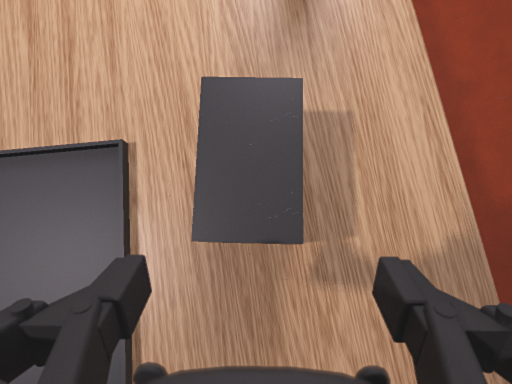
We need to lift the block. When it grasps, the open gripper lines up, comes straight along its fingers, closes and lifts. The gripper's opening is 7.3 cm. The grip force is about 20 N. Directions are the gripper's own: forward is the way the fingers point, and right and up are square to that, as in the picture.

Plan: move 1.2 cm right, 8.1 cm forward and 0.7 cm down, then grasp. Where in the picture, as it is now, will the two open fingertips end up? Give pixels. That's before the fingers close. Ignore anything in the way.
(219, 189) and (346, 189)

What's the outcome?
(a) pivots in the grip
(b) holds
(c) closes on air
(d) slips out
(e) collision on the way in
e

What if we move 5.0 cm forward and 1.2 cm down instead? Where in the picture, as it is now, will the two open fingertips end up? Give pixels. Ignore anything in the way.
(187, 224) and (336, 225)

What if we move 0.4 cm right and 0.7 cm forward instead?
(166, 260) and (379, 262)

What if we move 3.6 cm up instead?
(129, 171) and (395, 171)

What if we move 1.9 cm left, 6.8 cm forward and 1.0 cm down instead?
(159, 205) and (293, 205)

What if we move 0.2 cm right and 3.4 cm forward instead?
(181, 220) and (353, 221)

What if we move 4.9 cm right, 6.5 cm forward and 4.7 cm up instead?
(288, 95) and (452, 95)

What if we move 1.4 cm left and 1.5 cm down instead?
(117, 306) and (328, 308)

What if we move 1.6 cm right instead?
(197, 273) and (423, 275)
